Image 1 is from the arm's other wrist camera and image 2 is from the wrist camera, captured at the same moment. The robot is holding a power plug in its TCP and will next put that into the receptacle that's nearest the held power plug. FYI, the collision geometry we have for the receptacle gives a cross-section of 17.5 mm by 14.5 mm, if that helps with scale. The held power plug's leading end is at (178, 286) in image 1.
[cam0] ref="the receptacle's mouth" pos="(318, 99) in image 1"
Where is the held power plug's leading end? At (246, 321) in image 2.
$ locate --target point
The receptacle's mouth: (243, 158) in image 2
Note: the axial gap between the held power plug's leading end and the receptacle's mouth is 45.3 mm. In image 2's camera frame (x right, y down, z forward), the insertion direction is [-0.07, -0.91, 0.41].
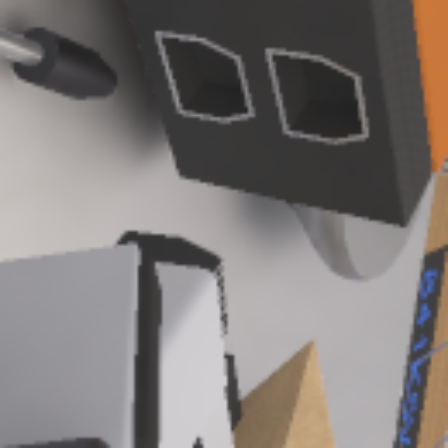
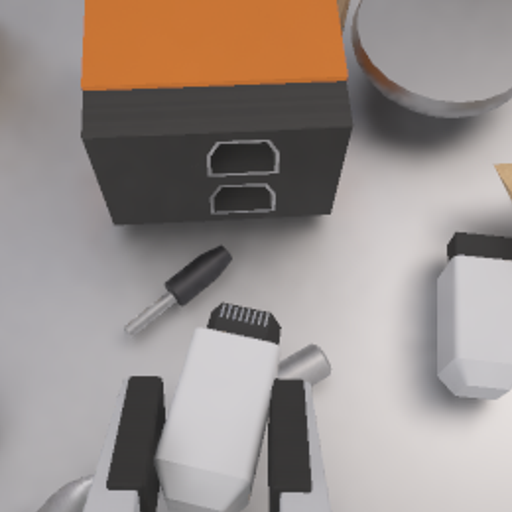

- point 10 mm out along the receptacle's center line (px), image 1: (294, 138)
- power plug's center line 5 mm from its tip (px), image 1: (165, 305)
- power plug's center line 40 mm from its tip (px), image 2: (202, 485)
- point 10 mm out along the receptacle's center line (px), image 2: (245, 190)
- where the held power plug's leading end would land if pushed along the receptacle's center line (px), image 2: (235, 162)
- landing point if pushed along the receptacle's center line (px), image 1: (306, 88)

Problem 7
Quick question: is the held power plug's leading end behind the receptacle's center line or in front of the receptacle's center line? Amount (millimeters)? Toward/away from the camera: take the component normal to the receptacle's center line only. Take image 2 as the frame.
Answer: behind, 1.8 mm

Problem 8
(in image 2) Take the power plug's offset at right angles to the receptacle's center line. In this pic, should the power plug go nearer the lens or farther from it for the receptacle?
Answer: Nearer

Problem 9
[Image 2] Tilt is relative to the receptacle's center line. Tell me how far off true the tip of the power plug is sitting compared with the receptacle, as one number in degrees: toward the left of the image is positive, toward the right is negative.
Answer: -16.4°

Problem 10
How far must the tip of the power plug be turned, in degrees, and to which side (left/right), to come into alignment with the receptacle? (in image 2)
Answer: 16.4 degrees, left

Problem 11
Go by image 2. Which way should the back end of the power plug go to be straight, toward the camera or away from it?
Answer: Away from the camera, by 10.5°.

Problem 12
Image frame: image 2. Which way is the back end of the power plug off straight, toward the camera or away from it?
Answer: Toward the camera, by 10.5°.

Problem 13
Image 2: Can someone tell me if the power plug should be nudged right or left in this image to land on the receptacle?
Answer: It should be nudged right.
